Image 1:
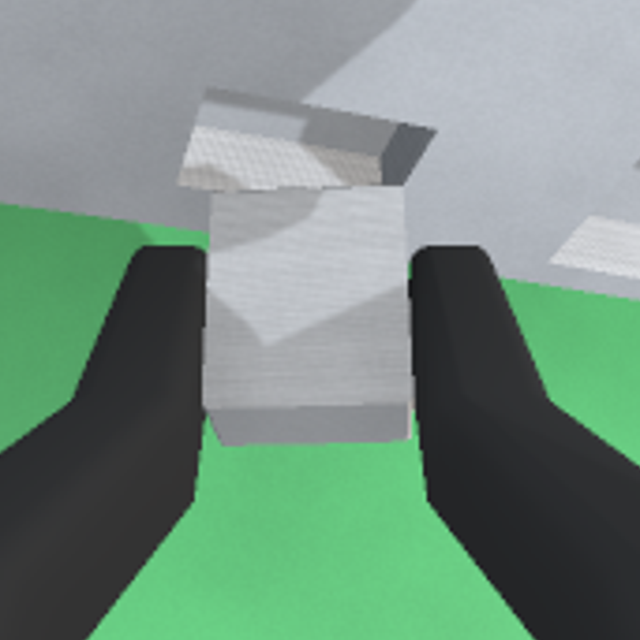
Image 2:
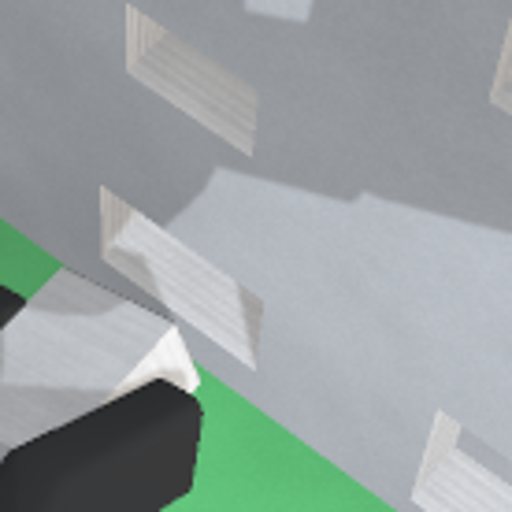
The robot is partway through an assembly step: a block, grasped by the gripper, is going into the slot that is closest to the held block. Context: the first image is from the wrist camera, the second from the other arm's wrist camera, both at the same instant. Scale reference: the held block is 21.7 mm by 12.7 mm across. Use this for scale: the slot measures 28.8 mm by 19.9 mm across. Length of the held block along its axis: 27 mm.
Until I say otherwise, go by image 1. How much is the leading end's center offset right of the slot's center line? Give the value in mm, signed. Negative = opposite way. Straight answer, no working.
0.9

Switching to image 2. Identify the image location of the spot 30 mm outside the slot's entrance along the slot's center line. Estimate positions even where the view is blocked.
(37,425)

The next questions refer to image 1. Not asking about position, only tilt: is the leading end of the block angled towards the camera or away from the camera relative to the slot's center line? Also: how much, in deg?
3 deg towards

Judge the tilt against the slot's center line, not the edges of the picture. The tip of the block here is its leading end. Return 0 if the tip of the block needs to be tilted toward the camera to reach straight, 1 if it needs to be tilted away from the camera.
1

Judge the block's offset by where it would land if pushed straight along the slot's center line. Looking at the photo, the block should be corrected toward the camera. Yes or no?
No

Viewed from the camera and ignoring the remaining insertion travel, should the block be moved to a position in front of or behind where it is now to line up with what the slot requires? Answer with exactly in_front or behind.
behind

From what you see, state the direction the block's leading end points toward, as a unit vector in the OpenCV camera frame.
[0.00, -0.89, 0.45]

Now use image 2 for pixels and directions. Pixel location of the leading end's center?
(133,321)

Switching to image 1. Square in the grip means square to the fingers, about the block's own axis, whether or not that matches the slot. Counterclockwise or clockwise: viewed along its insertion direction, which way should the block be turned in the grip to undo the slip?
It should be turned clockwise in the grip.

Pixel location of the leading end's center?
(310,214)

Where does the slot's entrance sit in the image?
(302,157)

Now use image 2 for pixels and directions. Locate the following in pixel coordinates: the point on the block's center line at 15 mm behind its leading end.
(61,398)

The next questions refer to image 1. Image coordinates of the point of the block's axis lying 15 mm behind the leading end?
(310,327)

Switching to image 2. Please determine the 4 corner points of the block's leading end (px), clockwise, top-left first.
(68,268), (175,322), (199,376), (93,321)

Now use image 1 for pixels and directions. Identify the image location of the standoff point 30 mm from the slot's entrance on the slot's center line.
(304,370)

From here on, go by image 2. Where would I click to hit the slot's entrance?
(179,279)

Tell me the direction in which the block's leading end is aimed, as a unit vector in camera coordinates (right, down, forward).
[0.65, -0.67, 0.36]

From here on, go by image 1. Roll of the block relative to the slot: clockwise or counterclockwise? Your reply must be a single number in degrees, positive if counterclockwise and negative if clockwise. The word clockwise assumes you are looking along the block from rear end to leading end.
21

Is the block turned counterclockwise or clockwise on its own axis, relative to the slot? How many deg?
21 deg counterclockwise

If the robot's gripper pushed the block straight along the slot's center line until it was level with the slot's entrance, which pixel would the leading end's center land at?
(310,147)

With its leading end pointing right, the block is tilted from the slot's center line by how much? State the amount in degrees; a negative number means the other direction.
0

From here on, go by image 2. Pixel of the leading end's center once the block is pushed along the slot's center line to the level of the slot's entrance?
(181,272)

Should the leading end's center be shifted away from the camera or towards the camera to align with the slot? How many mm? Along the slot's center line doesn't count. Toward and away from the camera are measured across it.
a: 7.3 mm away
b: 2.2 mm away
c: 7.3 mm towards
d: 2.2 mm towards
b

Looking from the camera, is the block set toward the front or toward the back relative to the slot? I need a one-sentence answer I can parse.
It is set toward the front.
